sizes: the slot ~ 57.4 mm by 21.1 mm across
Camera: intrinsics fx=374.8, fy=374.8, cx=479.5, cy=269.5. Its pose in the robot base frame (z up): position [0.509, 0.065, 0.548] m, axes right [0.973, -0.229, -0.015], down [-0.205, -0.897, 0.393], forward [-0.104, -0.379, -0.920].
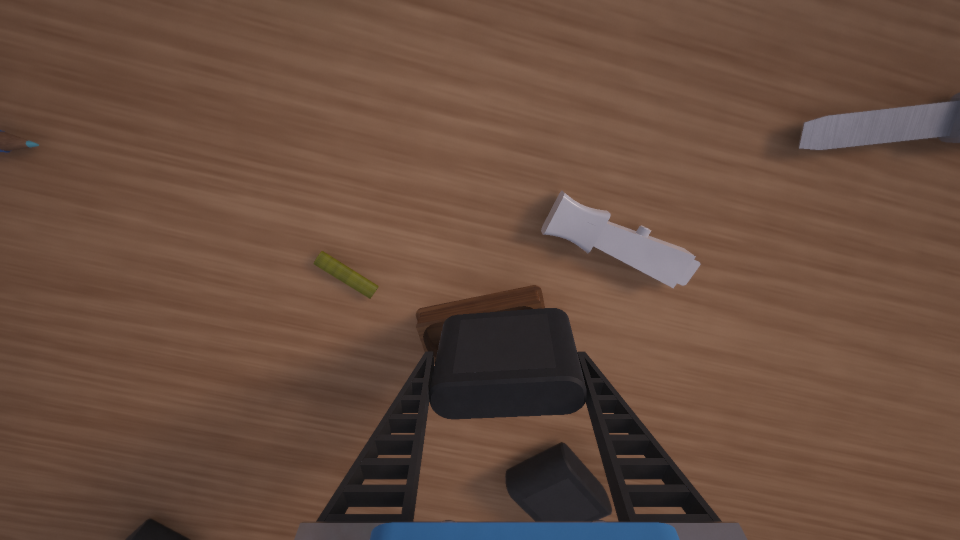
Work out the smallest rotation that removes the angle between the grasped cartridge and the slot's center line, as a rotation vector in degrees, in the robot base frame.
[-7, 4, 0]

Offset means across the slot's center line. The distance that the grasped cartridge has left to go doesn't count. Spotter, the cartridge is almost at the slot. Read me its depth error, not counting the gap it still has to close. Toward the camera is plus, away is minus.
+9.6 mm

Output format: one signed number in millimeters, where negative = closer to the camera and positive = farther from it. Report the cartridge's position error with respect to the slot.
-9.6

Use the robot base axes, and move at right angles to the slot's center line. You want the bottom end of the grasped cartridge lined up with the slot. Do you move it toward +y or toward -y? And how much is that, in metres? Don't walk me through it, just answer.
-y, 0.0074 m

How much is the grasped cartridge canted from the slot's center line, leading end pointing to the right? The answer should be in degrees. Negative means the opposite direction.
2

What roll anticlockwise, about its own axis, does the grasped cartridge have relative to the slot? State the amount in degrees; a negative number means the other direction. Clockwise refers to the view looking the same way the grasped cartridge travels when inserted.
-6

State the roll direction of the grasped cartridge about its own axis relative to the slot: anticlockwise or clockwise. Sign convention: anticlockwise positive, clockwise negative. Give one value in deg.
-6

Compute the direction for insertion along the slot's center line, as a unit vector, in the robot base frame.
[0.00, 0.00, -1.00]

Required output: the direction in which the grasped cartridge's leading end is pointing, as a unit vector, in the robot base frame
[0.06, 0.12, -0.99]

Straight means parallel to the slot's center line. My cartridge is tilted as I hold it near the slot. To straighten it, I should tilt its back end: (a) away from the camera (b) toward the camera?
b

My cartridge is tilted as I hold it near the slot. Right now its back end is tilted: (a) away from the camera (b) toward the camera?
a

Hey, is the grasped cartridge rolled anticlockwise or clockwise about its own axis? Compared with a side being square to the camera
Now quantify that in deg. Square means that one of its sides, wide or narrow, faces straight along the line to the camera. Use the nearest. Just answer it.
Anticlockwise, 5 degrees

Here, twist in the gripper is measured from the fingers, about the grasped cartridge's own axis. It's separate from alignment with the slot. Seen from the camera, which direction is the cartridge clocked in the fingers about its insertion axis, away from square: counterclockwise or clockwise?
counterclockwise
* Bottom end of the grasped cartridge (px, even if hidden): [505, 327]
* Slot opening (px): [482, 333]
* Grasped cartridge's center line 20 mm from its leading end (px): [505, 359]
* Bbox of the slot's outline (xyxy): [423, 306, 541, 358]
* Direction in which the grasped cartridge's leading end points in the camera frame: [0.05, -0.51, 0.86]
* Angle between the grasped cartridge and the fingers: 4 degrees
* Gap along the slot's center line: 0.0102 m
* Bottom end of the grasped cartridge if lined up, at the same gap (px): [482, 345]
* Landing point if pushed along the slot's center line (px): [504, 315]
